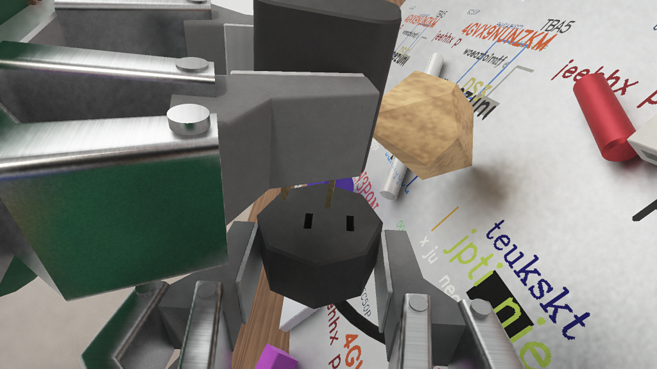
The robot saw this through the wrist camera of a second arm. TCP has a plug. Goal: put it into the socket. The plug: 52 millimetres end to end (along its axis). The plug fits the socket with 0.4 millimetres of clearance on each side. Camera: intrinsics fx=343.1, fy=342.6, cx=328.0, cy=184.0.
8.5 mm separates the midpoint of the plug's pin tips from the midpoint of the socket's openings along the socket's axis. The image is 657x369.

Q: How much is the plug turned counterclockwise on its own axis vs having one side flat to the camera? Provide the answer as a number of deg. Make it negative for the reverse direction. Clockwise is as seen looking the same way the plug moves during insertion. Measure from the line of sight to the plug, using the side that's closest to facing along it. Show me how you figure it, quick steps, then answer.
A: Across its tip, its midline runs from (283, 193) to (331, 202)
Square to the camera, that would run from (282, 195) to (331, 200)
So it's rolled about 7° clockwise
Answer: -7

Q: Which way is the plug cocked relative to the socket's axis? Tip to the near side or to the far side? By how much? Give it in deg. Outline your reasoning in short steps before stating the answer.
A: Tip at (307, 198)
30 mm back along its center line: (318, 103)
If it were straight, that would be at (307, 98)
The difference has a component of 3.8 px to the near side
At about 1.54 px/mm, that's 3.8 / 1.54 = 2.5 mm
Its rear end leans asin(2.5 / 30) = 5° that way, so its tip points to the far side
Answer: far side, 5°

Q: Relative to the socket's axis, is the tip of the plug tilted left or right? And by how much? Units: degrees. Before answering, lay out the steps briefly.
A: Tip at (307, 198)
30 mm back along its center line: (318, 103)
If it were straight, that would be at (307, 98)
The difference has a component of 11.5 px right
At about 4.2 px/mm, that's 11.5 / 4.2 = 2.7 mm
Its rear end leans asin(2.7 / 30) = 5° that way, so its tip points left
Answer: left, 5°

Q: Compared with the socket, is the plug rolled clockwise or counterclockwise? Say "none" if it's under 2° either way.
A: clockwise

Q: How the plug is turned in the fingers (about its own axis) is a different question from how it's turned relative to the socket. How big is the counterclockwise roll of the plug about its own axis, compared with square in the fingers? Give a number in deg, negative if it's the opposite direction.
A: -24
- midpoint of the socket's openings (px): (329, 222)
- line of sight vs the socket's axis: 49°
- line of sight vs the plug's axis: 48°
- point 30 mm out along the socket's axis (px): (333, 132)
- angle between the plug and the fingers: 90°
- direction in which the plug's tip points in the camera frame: [-0.13, 0.77, 0.63]
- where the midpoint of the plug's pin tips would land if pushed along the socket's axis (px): (307, 220)
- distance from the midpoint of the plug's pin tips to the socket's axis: 6.8 mm
